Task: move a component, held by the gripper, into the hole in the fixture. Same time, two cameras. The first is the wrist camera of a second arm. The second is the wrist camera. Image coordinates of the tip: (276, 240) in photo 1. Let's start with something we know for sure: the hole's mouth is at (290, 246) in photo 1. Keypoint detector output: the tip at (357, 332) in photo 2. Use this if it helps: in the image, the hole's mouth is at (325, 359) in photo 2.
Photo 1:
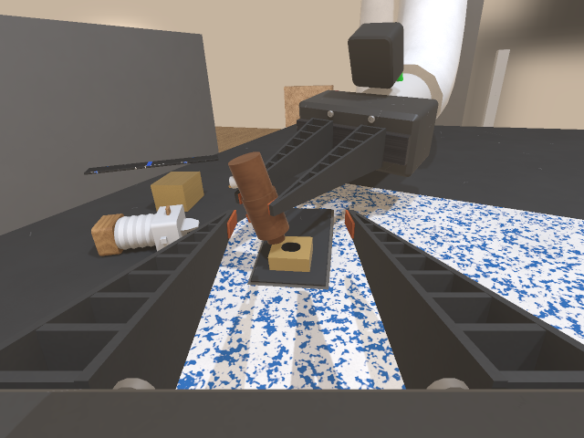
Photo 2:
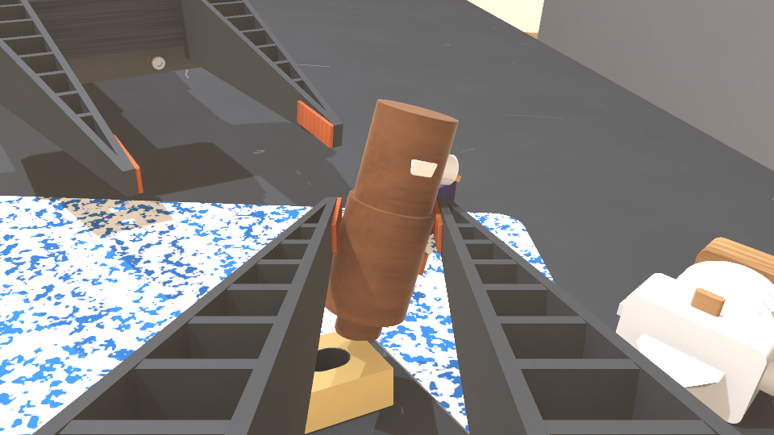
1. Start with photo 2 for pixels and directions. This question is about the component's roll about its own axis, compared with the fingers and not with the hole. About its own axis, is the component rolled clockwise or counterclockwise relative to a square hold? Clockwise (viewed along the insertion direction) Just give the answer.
Counterclockwise
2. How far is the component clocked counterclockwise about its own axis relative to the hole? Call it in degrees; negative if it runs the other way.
-2
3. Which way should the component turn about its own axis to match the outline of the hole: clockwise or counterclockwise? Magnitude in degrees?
2 degrees counterclockwise
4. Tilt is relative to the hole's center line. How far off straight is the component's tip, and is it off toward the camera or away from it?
2°, toward the camera
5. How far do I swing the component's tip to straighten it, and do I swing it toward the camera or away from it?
2°, away from the camera
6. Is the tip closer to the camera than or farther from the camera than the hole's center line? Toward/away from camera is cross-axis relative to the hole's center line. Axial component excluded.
Farther
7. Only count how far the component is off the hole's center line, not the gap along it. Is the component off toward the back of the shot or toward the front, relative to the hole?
Toward the back
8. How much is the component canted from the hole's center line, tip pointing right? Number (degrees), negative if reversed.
-15
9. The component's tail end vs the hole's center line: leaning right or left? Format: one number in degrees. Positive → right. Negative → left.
15
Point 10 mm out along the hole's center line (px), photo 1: (289, 233)
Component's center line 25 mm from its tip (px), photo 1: (262, 204)
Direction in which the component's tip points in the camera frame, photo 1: [0.31, 0.84, 0.45]
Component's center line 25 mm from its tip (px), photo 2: (384, 234)
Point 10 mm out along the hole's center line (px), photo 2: (323, 320)
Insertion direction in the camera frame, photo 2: [0.00, 0.94, 0.34]
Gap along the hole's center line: 4.8 mm
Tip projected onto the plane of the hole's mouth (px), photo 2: (357, 349)
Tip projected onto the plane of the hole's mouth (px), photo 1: (277, 246)
